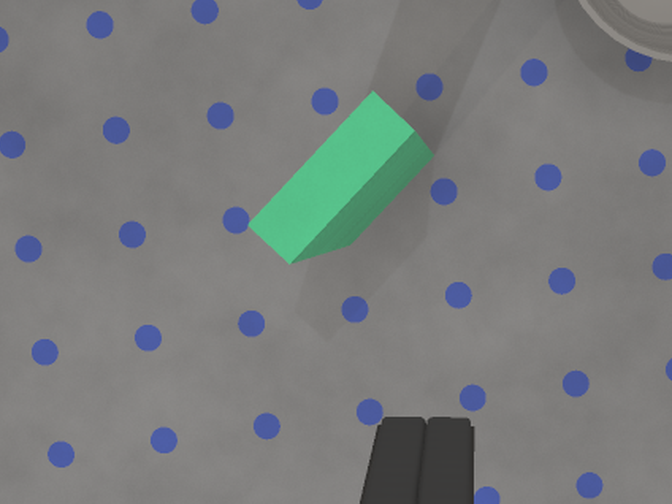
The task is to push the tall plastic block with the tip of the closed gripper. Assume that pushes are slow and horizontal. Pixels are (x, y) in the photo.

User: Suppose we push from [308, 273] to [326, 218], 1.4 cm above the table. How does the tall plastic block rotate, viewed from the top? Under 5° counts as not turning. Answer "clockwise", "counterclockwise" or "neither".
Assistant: clockwise
